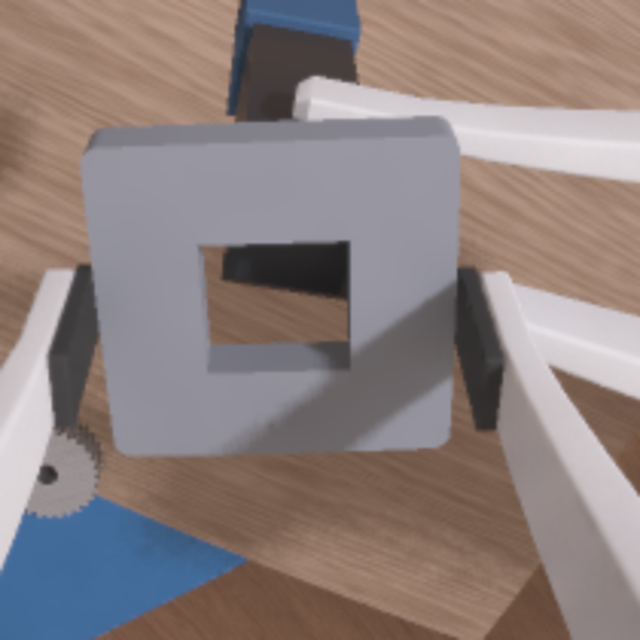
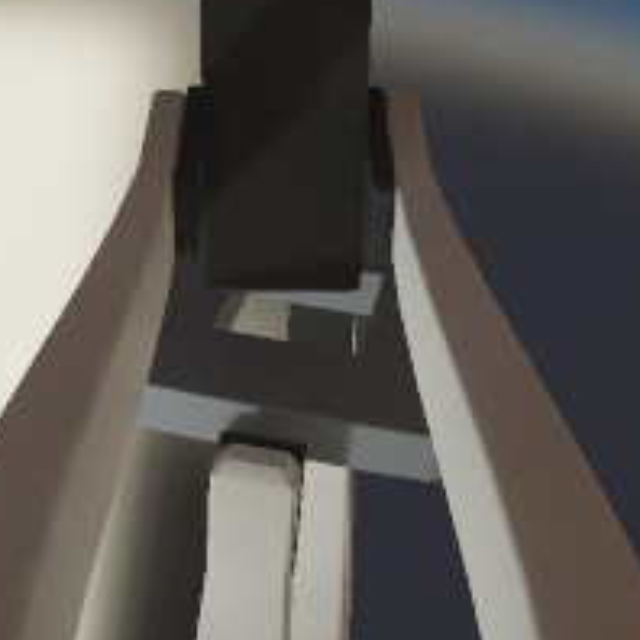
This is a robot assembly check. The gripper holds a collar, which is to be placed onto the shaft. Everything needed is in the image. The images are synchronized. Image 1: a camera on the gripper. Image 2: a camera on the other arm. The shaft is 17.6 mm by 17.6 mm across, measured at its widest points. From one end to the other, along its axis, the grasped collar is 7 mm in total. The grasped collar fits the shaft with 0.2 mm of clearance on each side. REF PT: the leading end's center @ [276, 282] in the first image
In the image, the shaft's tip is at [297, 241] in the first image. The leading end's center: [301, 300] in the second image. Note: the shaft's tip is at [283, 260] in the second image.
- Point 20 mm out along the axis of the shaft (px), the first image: [299, 325]
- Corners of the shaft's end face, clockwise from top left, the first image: [253, 184], [363, 202], [339, 296], [233, 278]
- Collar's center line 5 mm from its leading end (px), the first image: [276, 302]
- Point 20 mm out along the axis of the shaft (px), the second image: [282, 389]
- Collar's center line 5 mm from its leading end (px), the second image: [298, 332]
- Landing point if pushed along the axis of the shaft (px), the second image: [302, 250]
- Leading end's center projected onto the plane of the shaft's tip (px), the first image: [276, 253]
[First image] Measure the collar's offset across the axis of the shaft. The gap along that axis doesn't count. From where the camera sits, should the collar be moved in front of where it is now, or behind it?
in front
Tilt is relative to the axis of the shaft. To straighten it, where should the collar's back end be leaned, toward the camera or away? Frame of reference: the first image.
It should be leaned away from the camera.
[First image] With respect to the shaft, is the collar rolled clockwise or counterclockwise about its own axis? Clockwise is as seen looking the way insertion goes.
Counterclockwise
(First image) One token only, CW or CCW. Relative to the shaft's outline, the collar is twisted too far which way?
CCW
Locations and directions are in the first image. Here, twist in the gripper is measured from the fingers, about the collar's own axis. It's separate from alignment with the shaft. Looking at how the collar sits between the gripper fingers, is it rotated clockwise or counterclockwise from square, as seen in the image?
Counterclockwise
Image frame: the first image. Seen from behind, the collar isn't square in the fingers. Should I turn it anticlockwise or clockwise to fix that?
clockwise
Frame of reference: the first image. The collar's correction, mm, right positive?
3 mm
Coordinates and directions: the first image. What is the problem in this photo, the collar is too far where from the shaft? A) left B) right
A
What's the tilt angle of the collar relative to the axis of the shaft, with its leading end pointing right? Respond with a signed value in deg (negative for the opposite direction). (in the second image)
3
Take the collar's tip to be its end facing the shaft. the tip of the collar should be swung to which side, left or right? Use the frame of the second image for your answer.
left
